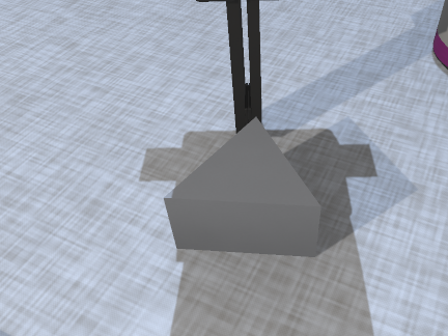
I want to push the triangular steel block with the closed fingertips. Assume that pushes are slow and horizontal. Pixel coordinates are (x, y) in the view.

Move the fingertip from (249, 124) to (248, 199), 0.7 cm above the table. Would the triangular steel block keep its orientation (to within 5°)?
No
